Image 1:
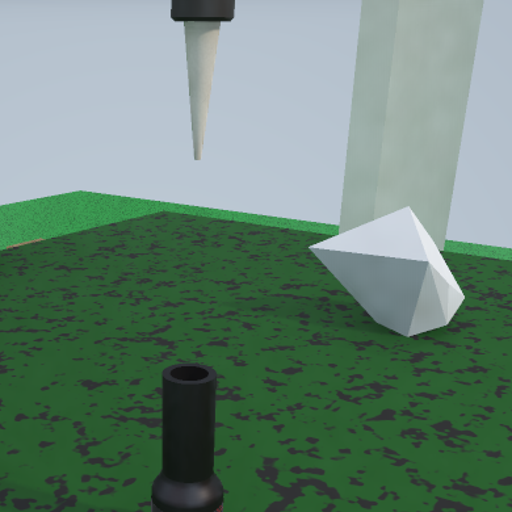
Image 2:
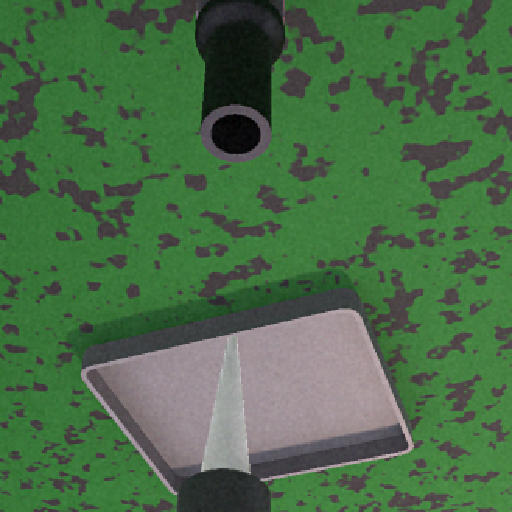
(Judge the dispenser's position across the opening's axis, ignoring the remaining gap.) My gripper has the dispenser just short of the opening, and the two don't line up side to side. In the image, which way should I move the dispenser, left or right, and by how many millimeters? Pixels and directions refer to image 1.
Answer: Left, 1.4 mm
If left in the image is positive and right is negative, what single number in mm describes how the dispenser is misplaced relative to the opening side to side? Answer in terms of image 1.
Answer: -1.4 mm
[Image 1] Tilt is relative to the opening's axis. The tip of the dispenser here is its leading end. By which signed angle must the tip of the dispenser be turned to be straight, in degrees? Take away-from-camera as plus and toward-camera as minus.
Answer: -2°
